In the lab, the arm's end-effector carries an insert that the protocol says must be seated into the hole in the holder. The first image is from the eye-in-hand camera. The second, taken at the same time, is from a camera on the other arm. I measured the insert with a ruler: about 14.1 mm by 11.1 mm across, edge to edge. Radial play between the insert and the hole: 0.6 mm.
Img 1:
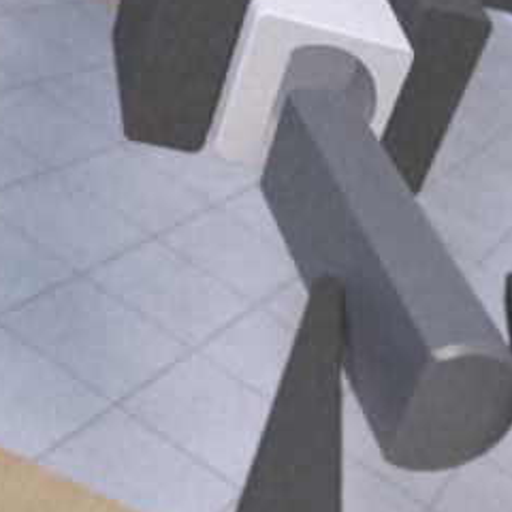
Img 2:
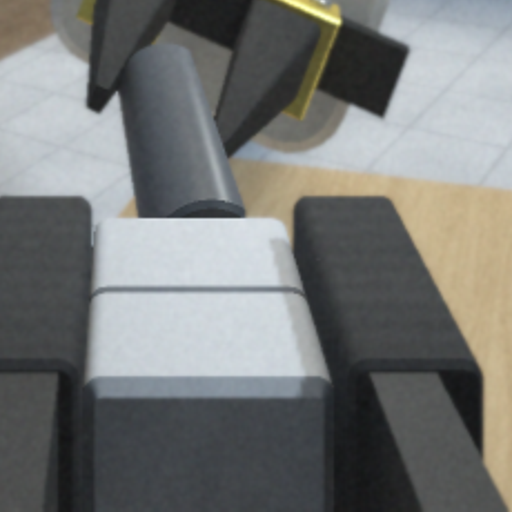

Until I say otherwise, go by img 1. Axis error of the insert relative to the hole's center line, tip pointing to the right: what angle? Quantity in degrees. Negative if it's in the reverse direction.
-6
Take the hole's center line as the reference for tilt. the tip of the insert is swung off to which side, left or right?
left
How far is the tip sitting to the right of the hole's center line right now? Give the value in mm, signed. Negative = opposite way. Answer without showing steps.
-2.3
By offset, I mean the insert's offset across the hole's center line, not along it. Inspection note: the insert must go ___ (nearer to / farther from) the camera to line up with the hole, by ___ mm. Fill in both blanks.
Farther from, 1.4 mm
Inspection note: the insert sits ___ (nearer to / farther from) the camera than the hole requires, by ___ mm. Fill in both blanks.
Nearer to, 1.4 mm
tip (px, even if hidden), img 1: [304, 142]
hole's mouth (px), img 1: [313, 105]
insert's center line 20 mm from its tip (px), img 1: [357, 240]
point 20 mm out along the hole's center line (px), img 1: [346, 199]
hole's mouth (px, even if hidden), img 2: [189, 312]
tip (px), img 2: [209, 264]
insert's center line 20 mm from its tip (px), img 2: [185, 172]
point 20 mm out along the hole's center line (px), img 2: [180, 215]
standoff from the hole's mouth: 9.3 mm
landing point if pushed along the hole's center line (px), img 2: [216, 313]
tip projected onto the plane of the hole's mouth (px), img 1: [291, 101]
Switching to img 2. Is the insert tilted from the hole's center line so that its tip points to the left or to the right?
right
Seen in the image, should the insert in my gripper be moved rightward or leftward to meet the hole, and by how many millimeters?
Leftward, 2.7 mm
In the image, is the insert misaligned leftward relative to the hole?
No
